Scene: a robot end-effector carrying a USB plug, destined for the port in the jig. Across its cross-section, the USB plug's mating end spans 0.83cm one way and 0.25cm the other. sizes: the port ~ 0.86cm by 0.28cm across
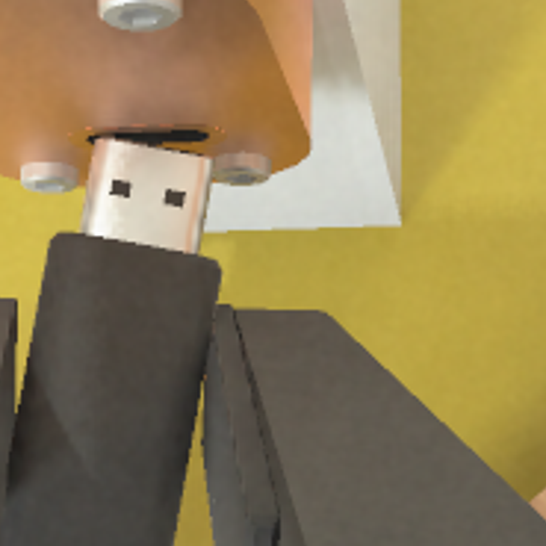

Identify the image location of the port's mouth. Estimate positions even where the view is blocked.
(147, 137)
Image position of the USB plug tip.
(156, 148)
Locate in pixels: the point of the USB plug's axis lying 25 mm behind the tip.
(88, 514)
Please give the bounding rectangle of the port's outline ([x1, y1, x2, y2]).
[85, 129, 209, 145]
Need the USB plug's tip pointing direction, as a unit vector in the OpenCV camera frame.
[0.18, -0.98, 0.07]
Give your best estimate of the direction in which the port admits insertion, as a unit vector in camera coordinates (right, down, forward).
[0.03, -0.98, 0.18]
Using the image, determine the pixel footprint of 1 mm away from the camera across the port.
4.5
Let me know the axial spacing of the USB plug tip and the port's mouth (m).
0.0008 m
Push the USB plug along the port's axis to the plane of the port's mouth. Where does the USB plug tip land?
(156, 137)
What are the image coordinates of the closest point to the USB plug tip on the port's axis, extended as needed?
(147, 148)
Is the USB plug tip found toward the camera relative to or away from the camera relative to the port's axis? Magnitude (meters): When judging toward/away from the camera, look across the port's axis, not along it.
Toward, 0.0001 m
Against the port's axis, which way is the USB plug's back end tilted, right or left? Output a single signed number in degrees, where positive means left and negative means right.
8.8
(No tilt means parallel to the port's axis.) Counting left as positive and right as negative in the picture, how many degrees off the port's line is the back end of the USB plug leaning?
8.8°
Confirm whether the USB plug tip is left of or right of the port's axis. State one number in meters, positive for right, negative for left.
0.0006
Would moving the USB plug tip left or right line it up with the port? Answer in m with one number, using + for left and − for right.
0.0006
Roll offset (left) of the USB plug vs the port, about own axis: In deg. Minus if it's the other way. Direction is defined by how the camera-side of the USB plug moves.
-15.2
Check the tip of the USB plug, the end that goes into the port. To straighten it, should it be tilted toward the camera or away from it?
Away from it
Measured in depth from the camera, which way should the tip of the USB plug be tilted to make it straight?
Away from the camera
